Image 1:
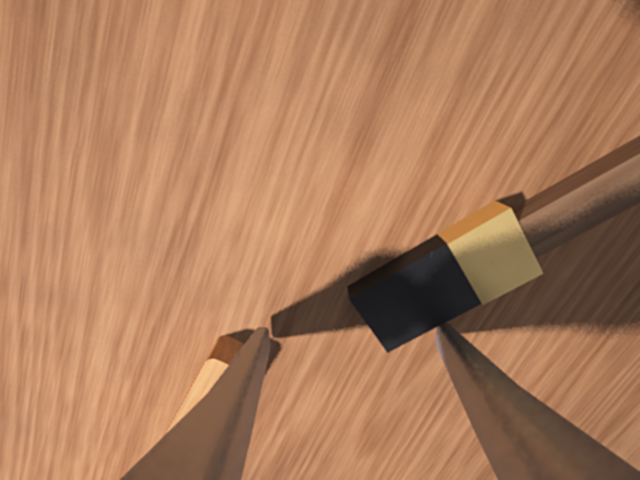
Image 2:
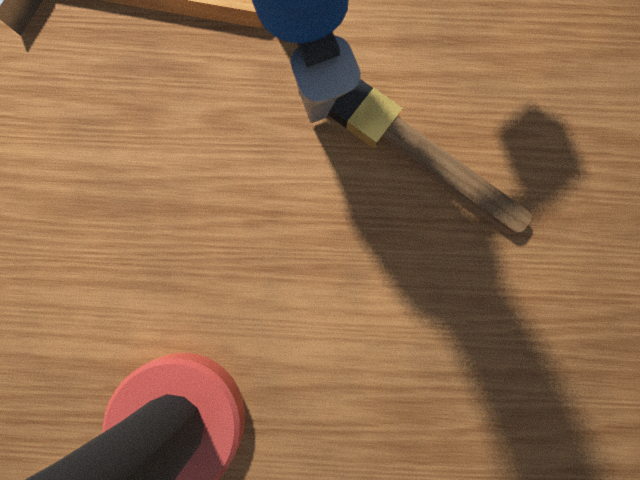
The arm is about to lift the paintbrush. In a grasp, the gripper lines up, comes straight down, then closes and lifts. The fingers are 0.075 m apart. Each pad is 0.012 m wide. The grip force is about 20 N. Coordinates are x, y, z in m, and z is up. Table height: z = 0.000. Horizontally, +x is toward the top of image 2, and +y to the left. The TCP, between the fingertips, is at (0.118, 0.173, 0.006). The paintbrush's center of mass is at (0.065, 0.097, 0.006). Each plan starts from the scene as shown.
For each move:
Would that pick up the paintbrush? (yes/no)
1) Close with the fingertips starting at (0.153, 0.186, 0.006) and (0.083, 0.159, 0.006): no
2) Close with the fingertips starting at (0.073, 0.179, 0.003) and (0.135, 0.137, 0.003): yes
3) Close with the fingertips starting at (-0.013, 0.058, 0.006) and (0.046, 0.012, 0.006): yes
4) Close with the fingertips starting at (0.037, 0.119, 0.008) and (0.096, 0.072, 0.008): yes
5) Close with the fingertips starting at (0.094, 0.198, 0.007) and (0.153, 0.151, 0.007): no
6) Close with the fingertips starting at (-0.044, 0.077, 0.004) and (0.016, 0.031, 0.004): no
